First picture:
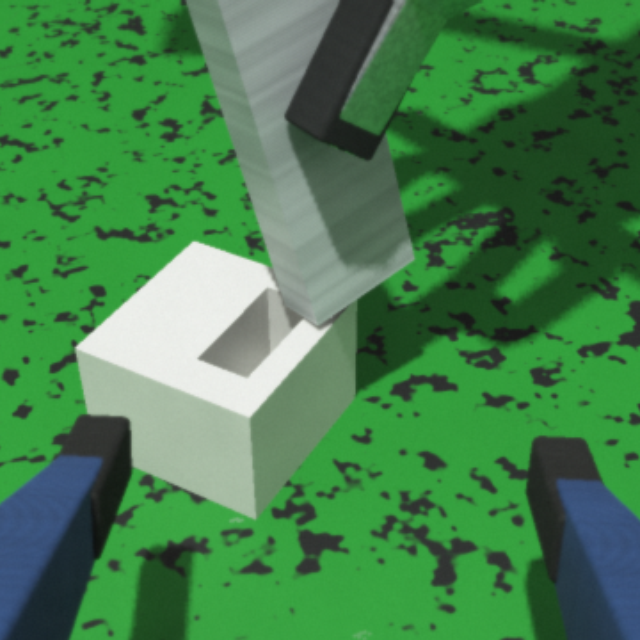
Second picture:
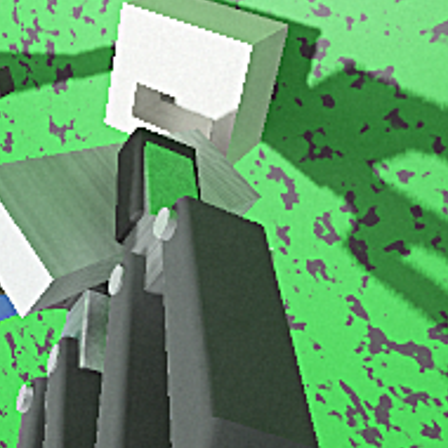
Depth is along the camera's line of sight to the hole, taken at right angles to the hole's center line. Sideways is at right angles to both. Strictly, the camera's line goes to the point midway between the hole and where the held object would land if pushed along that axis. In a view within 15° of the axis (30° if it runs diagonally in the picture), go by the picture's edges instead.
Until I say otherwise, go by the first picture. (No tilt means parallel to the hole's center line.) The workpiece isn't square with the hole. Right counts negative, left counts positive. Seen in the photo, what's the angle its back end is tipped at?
13°
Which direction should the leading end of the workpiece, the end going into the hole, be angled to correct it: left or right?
left
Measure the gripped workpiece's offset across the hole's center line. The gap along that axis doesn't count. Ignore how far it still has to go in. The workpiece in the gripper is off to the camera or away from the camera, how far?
Away from the camera, 10 mm.
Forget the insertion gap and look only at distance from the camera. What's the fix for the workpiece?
Move it toward the camera.
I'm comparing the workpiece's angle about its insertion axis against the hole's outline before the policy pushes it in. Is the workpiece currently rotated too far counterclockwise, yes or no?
No.
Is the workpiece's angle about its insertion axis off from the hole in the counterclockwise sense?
No.
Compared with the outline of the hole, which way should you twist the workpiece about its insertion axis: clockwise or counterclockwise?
Twist it counterclockwise.
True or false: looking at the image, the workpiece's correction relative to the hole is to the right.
False
